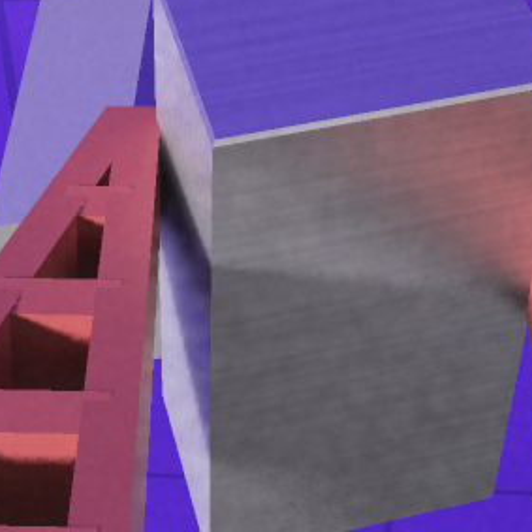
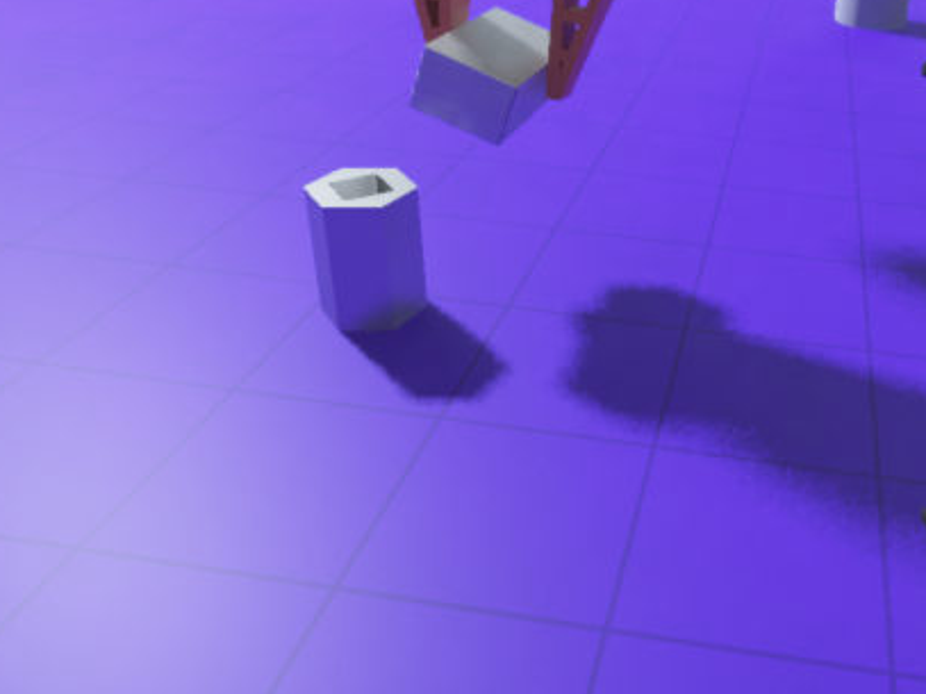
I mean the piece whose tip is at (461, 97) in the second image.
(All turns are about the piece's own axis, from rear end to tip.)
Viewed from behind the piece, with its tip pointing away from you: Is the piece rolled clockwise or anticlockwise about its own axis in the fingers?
anticlockwise
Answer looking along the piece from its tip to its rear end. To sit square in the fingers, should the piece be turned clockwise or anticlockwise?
anticlockwise
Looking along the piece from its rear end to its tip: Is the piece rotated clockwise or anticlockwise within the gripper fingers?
anticlockwise
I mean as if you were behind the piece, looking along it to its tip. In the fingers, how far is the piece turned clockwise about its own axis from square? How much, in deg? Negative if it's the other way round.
-15
